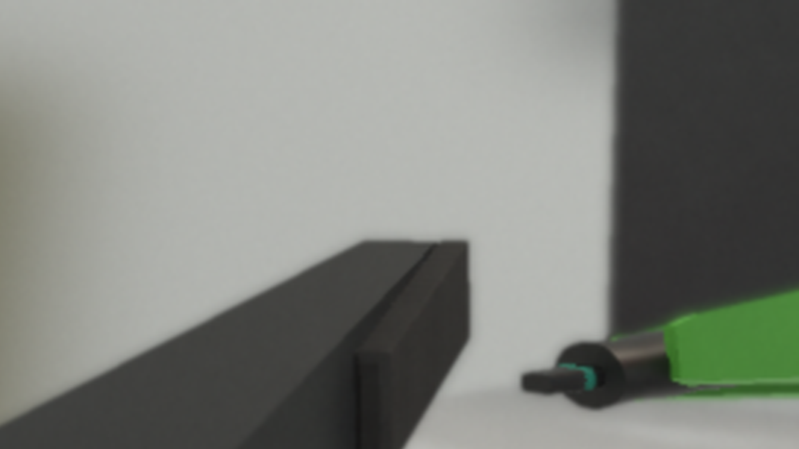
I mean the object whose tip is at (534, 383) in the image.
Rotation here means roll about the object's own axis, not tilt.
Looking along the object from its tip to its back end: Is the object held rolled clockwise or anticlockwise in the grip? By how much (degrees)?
11 deg clockwise
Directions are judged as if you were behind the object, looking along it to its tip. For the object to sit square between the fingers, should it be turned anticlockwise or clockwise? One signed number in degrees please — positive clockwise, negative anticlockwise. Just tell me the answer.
11
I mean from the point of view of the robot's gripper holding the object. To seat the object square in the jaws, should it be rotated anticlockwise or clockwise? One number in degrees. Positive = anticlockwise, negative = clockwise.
-11
